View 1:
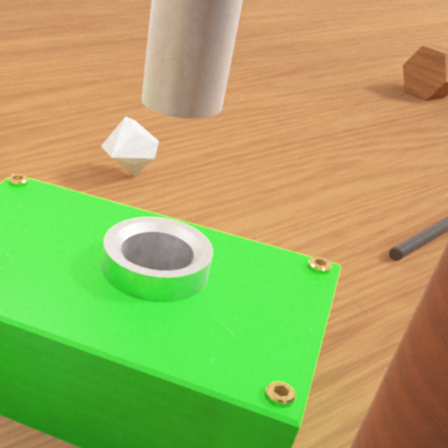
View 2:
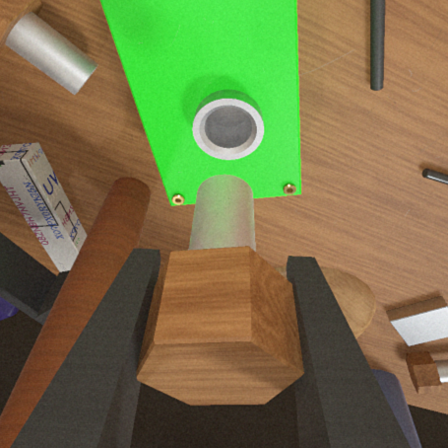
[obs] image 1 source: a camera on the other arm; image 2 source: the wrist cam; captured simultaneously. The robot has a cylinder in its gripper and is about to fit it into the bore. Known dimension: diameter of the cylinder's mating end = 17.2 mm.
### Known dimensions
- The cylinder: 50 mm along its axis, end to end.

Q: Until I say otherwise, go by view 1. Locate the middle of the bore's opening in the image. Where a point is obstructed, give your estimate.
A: (158,245)

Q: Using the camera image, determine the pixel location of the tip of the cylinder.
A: (181,102)

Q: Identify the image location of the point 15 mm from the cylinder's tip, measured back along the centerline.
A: (192,27)

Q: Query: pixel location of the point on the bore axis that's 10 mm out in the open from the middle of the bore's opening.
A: (163,210)

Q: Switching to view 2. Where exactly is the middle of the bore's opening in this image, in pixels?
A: (228,131)

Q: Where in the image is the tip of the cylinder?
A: (224,196)

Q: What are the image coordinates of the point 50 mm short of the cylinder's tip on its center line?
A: (216,374)

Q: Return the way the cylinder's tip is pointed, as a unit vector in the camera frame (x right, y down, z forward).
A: [0.04, -0.62, 0.79]

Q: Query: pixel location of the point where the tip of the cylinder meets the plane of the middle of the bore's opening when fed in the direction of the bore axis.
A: (228,132)

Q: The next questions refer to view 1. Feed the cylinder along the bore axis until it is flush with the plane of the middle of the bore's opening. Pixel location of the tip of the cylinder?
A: (160,246)

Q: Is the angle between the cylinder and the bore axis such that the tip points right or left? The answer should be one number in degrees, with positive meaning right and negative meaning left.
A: 0

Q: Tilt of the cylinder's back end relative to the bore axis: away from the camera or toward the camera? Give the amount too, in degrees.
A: 0°

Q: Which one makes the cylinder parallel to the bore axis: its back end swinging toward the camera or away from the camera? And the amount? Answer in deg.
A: 0°
